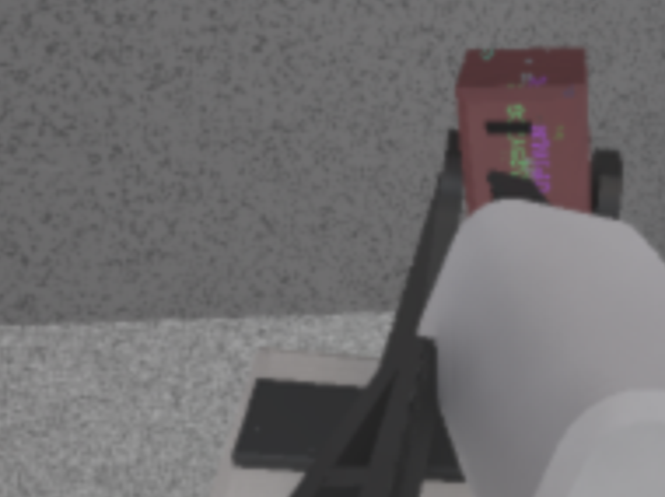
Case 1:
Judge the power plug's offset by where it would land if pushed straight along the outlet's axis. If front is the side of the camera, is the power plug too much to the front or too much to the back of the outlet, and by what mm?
Too much to the front, 5 mm.
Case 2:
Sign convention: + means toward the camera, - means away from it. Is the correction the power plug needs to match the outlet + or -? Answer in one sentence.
The correction is -.
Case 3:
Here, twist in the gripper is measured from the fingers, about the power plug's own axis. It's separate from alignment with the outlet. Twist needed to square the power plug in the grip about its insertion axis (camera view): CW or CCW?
CCW
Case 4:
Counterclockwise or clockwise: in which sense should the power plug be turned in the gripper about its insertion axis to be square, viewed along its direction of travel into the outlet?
Counterclockwise
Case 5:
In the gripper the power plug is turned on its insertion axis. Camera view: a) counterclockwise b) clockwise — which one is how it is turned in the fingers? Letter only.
b
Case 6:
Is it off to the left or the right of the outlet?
left
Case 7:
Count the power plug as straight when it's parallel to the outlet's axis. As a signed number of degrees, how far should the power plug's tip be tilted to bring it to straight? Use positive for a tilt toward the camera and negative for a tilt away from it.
+5°
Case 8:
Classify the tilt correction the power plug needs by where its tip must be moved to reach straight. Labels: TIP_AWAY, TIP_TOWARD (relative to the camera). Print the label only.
TIP_TOWARD
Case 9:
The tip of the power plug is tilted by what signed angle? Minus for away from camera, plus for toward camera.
-5°
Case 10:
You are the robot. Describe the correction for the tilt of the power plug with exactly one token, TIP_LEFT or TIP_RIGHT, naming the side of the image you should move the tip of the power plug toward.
TIP_RIGHT
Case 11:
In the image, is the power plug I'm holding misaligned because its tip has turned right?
No
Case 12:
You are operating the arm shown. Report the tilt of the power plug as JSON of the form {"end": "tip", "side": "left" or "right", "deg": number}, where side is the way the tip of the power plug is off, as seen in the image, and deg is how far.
{"end": "tip", "side": "left", "deg": 21}
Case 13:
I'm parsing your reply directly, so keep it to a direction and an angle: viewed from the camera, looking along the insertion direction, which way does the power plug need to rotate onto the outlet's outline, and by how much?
counterclockwise 26°
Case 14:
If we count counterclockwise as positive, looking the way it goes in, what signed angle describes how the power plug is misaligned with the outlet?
-26°
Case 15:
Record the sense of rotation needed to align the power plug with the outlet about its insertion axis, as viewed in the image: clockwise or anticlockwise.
anticlockwise
